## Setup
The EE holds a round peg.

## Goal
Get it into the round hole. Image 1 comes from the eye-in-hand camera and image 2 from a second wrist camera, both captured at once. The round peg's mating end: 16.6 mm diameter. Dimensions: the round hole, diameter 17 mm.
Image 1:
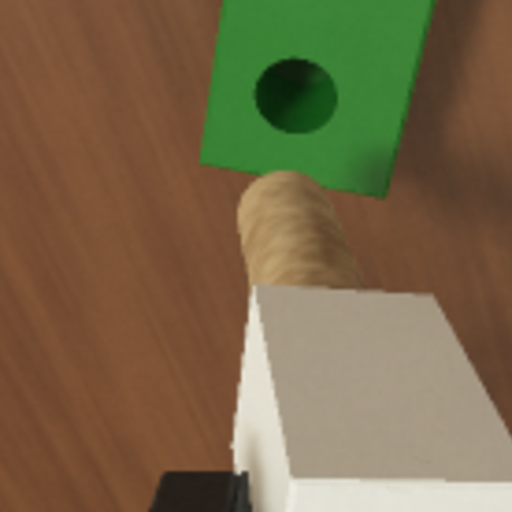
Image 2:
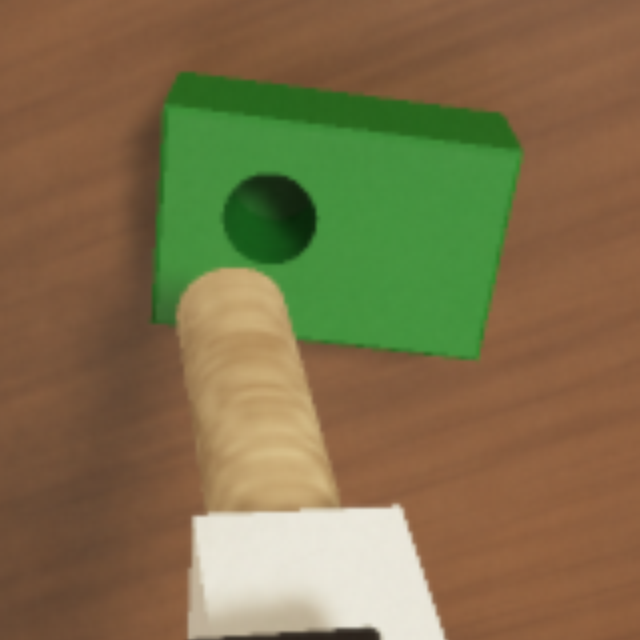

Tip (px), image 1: [284, 215]
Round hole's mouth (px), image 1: [296, 96]
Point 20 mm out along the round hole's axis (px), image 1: [288, 140]
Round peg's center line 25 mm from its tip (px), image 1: [302, 272]
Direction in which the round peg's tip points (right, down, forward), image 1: [-0.20, -0.36, 0.91]
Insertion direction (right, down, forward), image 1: [0.00, -0.52, 0.86]
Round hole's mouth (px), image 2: [269, 219]
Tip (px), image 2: [231, 314]
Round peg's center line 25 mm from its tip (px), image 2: [253, 416]
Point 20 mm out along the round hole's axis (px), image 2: [265, 259]
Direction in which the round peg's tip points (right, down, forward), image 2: [-0.17, -0.66, 0.73]
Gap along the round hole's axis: 40.2 mm
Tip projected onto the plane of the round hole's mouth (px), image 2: [245, 226]
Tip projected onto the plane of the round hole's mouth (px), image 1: [301, 116]
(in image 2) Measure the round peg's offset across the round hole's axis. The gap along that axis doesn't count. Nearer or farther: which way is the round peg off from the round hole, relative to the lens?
Farther
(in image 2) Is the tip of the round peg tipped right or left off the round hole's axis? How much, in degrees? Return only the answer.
12° left
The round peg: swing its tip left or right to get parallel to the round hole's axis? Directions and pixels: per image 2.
Right
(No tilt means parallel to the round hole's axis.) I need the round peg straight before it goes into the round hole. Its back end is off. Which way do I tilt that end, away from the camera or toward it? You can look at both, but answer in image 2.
Toward the camera.
